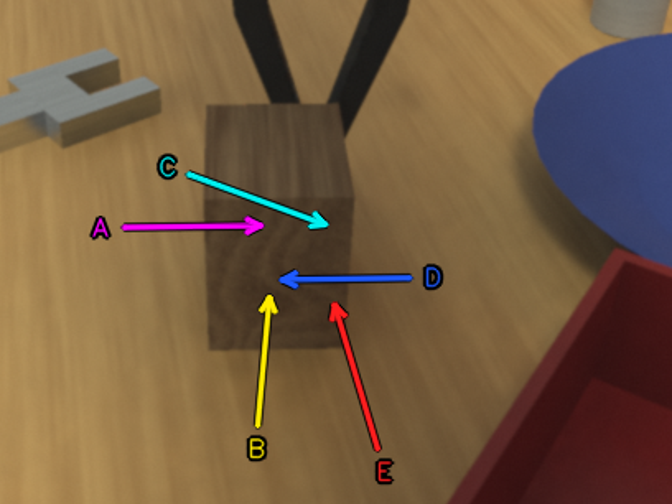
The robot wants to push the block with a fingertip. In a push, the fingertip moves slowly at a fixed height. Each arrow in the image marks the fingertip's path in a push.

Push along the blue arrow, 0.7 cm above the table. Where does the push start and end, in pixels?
From (409, 277) to (282, 279)

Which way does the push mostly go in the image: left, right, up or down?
left

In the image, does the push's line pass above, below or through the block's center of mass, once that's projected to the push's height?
Through it

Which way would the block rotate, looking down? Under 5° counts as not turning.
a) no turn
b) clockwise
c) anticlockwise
a
